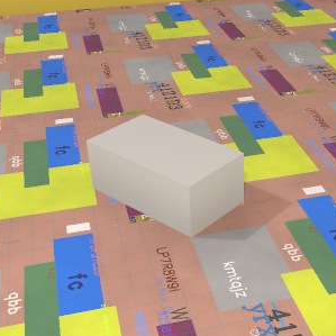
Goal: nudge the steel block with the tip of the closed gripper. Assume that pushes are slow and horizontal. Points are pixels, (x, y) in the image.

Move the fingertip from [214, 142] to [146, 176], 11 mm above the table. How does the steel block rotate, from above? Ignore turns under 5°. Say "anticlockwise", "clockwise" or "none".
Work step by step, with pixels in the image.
In the image, it goes mostly left.
The center of mass is at [165, 171]. Projected to the push's height, it's at [165, 182].
The push's line passes above the center of mass.
Pushing left, above the center of mass, turns it counterclockwise.
Answer: anticlockwise
